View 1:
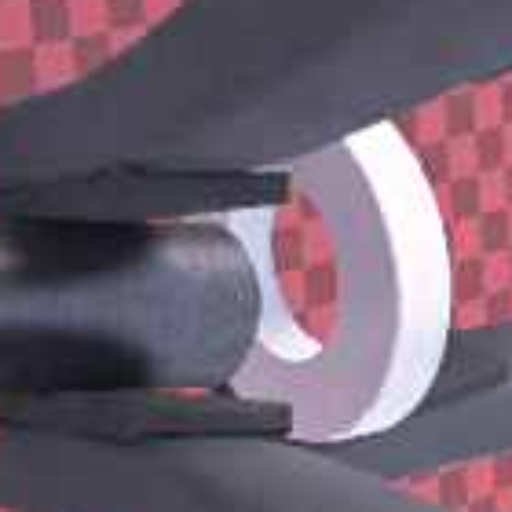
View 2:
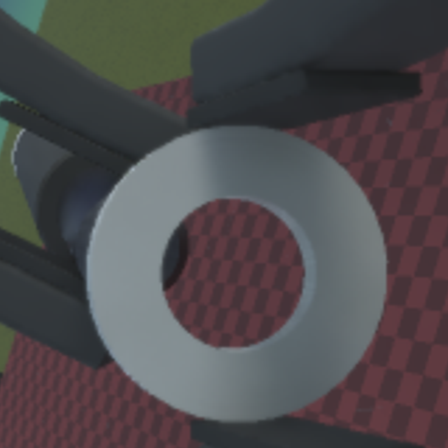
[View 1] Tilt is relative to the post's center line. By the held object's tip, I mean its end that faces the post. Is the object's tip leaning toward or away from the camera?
It's leaning away from the camera.
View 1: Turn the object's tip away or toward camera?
toward
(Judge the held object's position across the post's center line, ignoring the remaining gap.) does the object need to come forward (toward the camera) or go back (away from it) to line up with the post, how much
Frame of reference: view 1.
forward, 8.6 mm
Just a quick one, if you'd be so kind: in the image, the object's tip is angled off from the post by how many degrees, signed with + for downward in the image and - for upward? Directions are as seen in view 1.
+9°
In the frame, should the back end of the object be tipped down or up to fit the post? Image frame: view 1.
down
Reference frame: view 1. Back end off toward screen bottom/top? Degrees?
Toward screen top, 9°
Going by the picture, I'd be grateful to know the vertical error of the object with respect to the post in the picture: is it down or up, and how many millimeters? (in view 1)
Up, 3.0 mm
